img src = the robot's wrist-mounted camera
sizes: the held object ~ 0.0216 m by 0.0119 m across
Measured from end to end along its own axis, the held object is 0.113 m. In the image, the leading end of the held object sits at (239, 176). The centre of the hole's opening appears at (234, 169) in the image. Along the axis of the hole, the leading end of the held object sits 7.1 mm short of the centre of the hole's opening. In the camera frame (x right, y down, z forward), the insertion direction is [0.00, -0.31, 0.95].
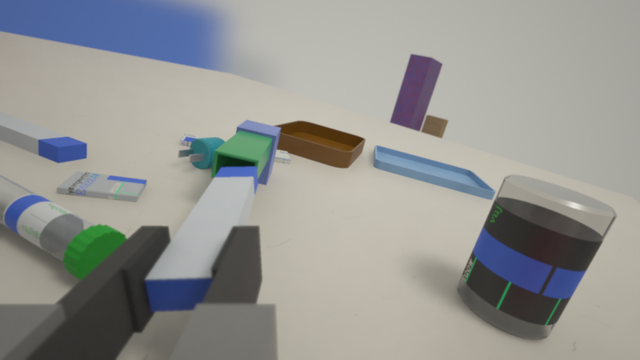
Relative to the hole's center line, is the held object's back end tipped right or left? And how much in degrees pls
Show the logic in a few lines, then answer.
Tip at (239, 176)
50 mm back along its center line: (224, 209)
If it were straight, that would be at (218, 207)
The difference has a component of 5.9 px right
At about 2.09 px/mm, that's 5.9 / 2.09 = 2.8 mm
Its back end leans asin(2.8 / 50) = 3° that way, so its tip points left
Final answer: 3° right
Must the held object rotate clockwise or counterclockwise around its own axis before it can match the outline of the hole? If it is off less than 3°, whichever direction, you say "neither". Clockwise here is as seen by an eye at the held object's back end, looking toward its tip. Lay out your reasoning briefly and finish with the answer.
Across its tip, its midline runs from (222, 176) to (257, 175)
Matched to the hole, that would run from (222, 172) to (257, 179)
So it's rolled about 13° counterclockwise
Final answer: Clockwise
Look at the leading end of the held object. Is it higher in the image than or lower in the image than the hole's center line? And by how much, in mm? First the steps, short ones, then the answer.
Tip at (239, 176), hole at (234, 169)
Gap along the axis ≈ 7.1 mm
Pushed straight in, it lands at (242, 172)
Its miss has a component of 3.6 px down in the image
Scale that way ≈ 1.51 px/mm
Offset = 3.6 / 1.51 = 2.4 mm
Final answer: 2.4 mm lower
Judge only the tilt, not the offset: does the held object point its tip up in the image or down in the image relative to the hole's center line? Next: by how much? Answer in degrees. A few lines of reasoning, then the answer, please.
Tip at (239, 176)
50 mm back along its center line: (224, 209)
If it were straight, that would be at (218, 207)
The difference has a component of 2.7 px down in the image
At about 1.94 px/mm, that's 2.7 / 1.94 = 1.4 mm
Its back end leans asin(1.4 / 50) = 2° that way, so its tip points up in the image
Final answer: 2° up
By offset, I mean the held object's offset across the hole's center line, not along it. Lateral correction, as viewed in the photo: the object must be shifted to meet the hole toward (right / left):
Left
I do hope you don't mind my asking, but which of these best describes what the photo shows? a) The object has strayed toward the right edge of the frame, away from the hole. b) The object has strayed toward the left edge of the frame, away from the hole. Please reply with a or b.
a
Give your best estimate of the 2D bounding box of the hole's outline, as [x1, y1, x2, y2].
[214, 154, 254, 183]
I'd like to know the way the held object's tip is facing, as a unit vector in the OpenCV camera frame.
[-0.06, -0.34, 0.94]
